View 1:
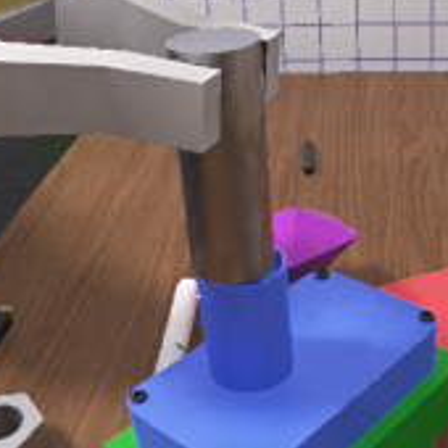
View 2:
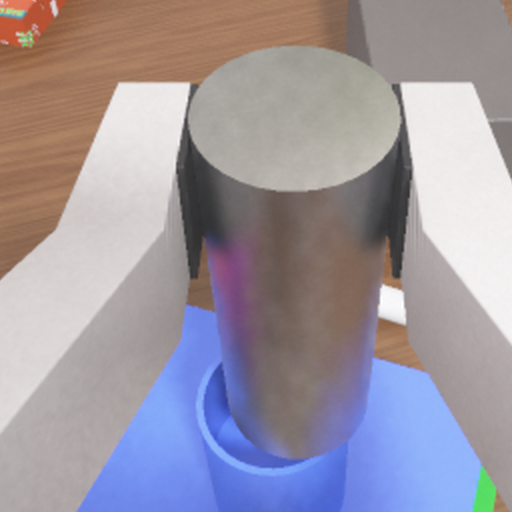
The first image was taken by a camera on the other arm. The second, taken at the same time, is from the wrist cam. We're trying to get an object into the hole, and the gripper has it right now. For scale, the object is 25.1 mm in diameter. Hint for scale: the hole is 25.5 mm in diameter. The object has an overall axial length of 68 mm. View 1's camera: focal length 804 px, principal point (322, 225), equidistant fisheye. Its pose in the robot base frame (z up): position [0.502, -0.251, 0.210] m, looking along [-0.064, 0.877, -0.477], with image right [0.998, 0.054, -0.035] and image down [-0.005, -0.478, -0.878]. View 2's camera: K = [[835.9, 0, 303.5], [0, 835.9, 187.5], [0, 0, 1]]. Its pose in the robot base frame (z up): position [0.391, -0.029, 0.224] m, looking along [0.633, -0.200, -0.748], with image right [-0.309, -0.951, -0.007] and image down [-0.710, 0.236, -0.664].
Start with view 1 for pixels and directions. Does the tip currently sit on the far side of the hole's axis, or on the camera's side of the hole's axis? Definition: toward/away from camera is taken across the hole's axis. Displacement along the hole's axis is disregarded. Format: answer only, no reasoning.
Camera's side

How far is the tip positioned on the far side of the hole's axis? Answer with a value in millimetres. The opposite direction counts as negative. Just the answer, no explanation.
-4

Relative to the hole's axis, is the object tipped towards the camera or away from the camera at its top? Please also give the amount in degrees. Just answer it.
0 deg

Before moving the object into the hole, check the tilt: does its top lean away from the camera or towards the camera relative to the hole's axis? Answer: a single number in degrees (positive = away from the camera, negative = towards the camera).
0
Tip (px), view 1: (233, 261)
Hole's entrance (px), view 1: (240, 263)
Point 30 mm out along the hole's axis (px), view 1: (231, 172)
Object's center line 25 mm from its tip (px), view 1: (225, 186)
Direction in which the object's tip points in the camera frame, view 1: [0.03, 0.87, 0.48]
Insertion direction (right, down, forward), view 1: [0.04, 0.88, 0.48]
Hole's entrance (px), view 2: (273, 400)
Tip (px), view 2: (298, 391)
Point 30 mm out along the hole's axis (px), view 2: (267, 308)
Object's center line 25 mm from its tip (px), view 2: (297, 313)
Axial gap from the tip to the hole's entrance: 3 mm
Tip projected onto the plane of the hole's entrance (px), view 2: (298, 399)
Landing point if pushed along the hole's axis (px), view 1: (234, 270)
